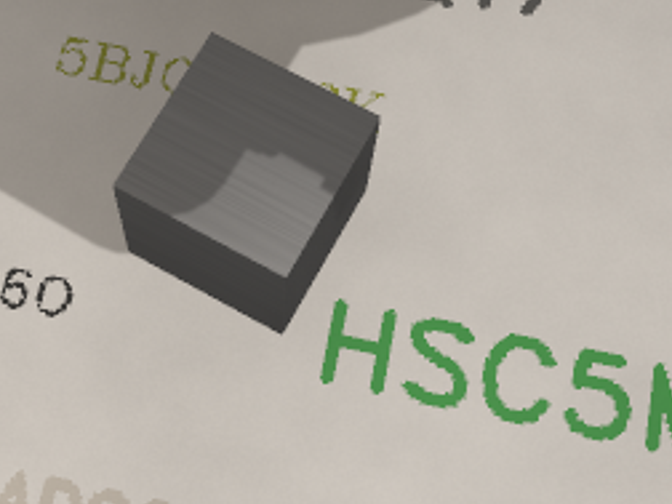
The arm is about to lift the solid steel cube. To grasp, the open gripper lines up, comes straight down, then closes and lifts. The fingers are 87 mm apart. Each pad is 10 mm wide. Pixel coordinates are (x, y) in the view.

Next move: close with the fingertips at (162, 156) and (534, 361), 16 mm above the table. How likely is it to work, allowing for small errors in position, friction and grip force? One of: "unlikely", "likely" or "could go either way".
could go either way
